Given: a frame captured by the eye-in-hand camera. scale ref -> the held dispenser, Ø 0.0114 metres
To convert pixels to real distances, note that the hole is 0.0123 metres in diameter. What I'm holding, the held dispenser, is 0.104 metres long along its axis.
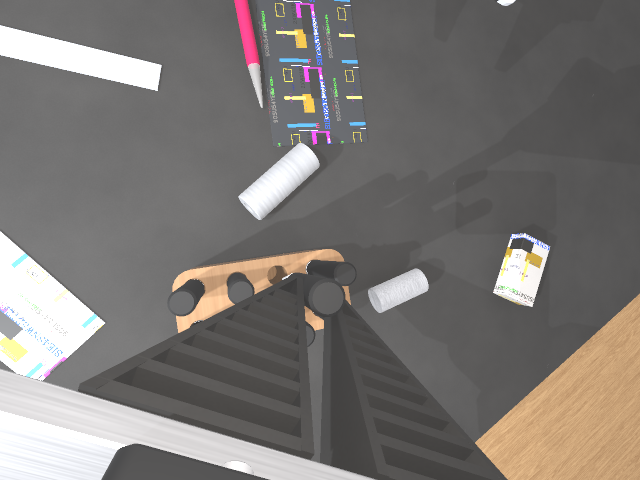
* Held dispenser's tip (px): [283, 279]
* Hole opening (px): [277, 275]
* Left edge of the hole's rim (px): [267, 275]
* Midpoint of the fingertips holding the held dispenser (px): [313, 291]
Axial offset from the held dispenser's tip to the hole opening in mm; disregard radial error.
Hard to tell from nearly end-on: roughly 0 to 22 mm. A side view would settle it.
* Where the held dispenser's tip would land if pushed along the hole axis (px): [282, 278]
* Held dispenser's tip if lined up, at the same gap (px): [279, 276]
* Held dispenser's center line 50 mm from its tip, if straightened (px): [302, 287]
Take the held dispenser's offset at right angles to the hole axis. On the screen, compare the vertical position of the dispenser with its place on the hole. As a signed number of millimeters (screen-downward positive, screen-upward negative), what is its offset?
+2.0 mm
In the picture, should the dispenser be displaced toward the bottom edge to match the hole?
No
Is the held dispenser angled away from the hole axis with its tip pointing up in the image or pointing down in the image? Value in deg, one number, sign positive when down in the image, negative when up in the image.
1.0
